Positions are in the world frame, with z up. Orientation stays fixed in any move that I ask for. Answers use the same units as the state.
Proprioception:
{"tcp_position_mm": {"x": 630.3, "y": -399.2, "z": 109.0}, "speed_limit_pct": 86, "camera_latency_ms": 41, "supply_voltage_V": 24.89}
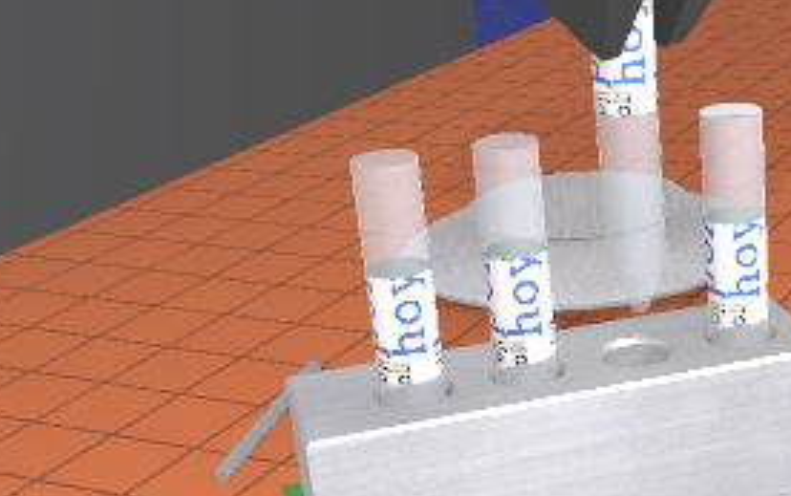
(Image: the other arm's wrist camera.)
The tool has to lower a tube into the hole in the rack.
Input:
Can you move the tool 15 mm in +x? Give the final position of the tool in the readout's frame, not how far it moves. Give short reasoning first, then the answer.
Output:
Now at {"x": 630.3, "y": -399.2, "z": 109.0}
Move by {"x": 15.0, "y": 0.0, "z": 0.0}
x: 630.3 + 15.0 = 645.3
y: -399.2 + 0.0 = -399.2
z: 109.0 + 0.0 = 109.0
Final answer: {"x": 645.3, "y": -399.2, "z": 109.0}
